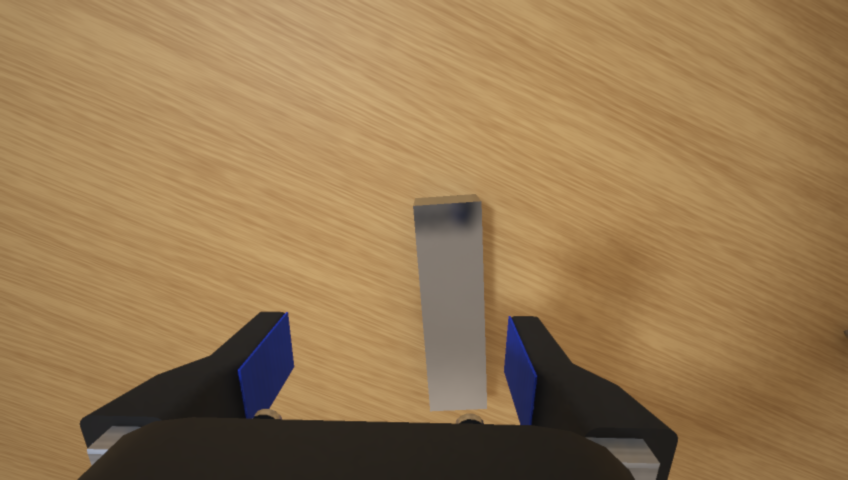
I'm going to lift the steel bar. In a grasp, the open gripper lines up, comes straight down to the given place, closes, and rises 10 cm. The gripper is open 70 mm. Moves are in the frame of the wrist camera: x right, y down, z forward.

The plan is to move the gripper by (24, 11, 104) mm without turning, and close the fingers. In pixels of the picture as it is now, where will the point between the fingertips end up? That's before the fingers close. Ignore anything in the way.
(448, 311)

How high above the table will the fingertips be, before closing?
22 mm

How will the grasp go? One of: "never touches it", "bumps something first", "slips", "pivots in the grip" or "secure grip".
secure grip
